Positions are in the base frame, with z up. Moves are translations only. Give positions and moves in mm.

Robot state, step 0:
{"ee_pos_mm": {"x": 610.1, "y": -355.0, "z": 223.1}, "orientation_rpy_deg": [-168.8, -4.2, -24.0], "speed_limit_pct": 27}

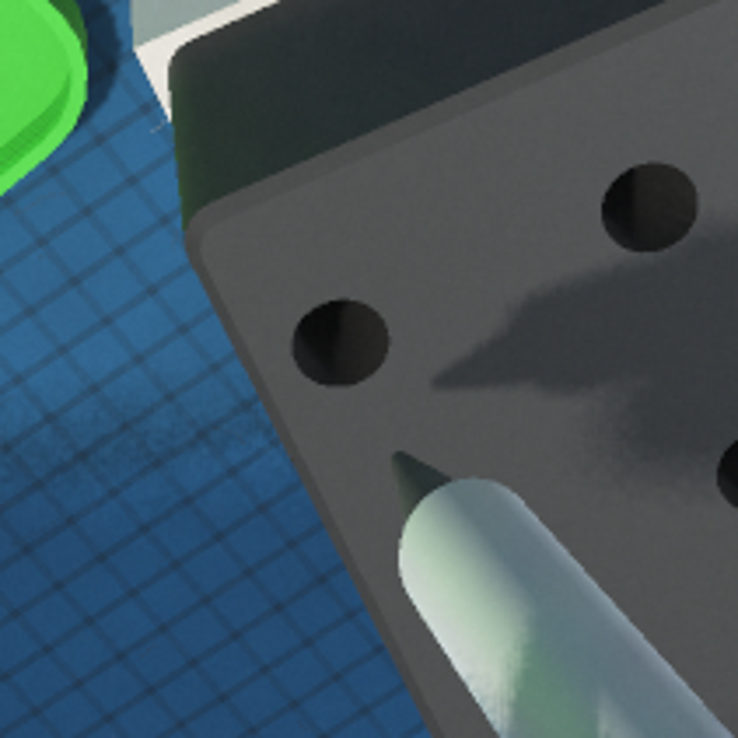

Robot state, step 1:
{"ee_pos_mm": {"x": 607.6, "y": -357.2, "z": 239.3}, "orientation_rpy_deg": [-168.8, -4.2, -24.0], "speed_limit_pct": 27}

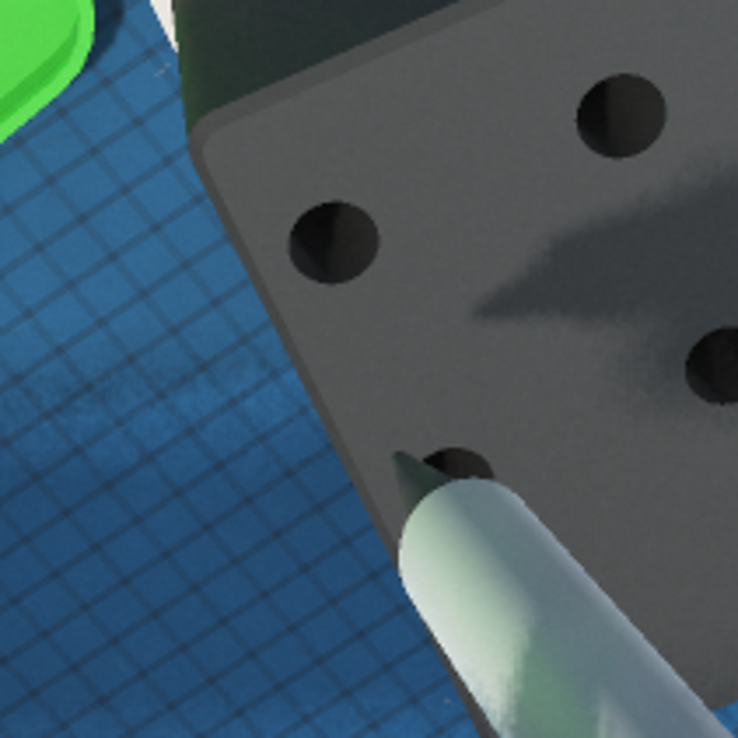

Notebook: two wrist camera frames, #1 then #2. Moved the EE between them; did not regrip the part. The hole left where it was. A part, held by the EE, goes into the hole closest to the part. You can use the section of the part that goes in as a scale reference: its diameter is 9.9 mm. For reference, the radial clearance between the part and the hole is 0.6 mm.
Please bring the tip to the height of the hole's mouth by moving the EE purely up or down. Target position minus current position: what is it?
{"x": 0.0, "y": 0.0, "z": -31.5}

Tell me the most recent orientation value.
[-168.8, -4.2, -24.0]

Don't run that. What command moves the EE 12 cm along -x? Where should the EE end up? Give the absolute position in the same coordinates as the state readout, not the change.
{"x": 487.6, "y": -357.2, "z": 239.3}
